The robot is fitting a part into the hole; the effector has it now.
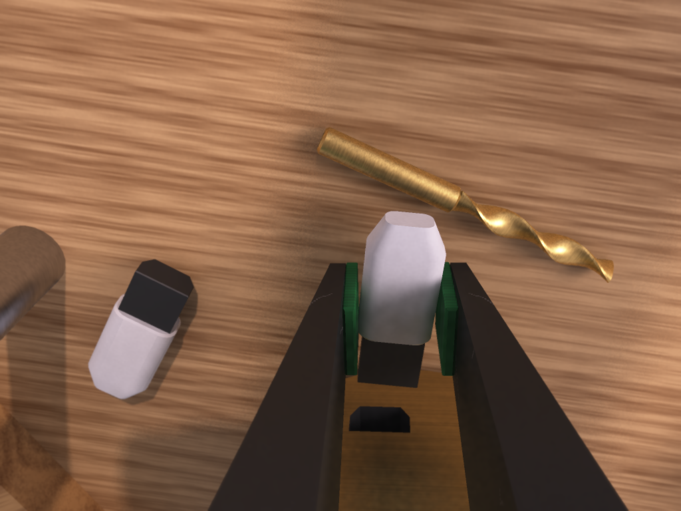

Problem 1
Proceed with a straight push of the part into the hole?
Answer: No. Tilt the part's rear end 7° to the left, pivoting on its tip. Move the part 1.6 mm to the left and 2.8 mm nearer to the camera. Then guide it straight in.
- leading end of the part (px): (386, 374)
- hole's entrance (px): (379, 418)
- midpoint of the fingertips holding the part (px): (397, 293)
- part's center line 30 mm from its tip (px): (404, 257)
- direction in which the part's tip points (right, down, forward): [-0.08, 0.87, 0.48]
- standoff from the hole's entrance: 10.4 mm
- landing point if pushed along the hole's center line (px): (386, 410)
